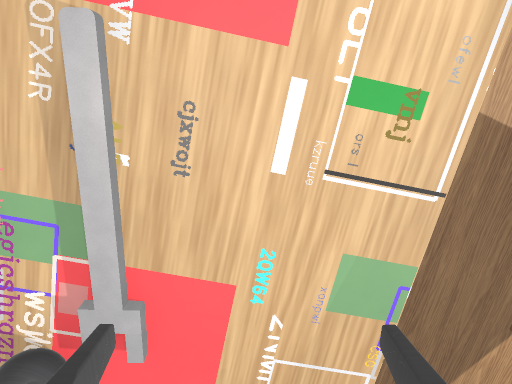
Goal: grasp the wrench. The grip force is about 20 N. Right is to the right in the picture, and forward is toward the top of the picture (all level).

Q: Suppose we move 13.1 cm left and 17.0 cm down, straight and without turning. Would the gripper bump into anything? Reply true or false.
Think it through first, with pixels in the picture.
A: Path of the gripper's tip: [248, 334] to [88, 192]
Height above the table: 15.3 cm to -1.7 cm
After 19.4 cm, a finger hits the table at [155, 194].
Answer: true
